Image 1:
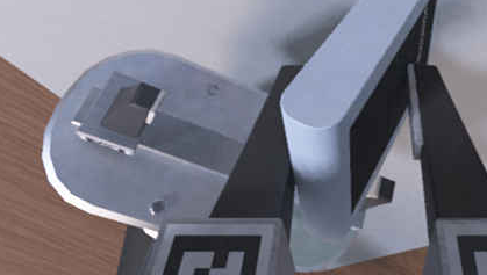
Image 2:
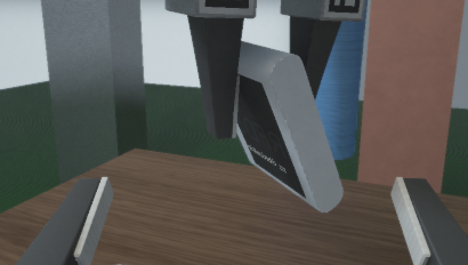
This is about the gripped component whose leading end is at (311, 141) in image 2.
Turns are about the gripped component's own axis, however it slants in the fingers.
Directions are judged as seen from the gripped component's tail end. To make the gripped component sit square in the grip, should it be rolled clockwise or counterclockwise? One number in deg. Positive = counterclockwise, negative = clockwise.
27.5

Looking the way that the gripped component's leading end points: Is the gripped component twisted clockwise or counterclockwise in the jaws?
clockwise
